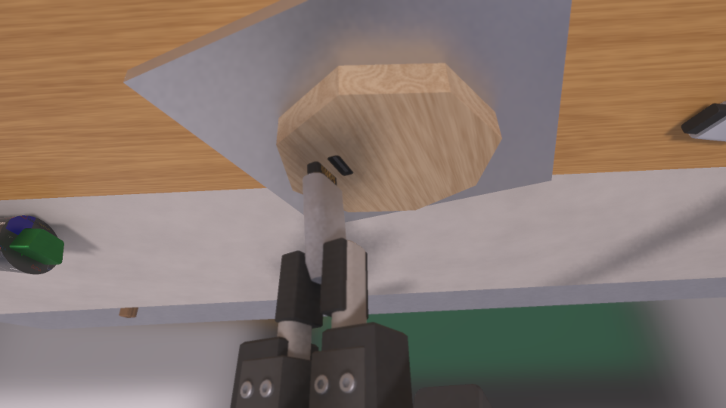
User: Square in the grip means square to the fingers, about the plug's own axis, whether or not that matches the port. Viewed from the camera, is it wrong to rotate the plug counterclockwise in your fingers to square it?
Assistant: No
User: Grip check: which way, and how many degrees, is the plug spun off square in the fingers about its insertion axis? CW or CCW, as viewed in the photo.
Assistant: CW 8°
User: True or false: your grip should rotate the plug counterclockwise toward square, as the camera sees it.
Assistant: True
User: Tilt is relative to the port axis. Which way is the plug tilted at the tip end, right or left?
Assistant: Left
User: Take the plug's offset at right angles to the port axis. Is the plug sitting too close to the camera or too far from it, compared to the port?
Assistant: Too close
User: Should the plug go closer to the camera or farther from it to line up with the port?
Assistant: Farther
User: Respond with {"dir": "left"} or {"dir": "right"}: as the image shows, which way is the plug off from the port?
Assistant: {"dir": "left"}
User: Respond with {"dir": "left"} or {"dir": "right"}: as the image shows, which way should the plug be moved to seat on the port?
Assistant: {"dir": "right"}
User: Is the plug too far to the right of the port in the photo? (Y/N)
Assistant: N
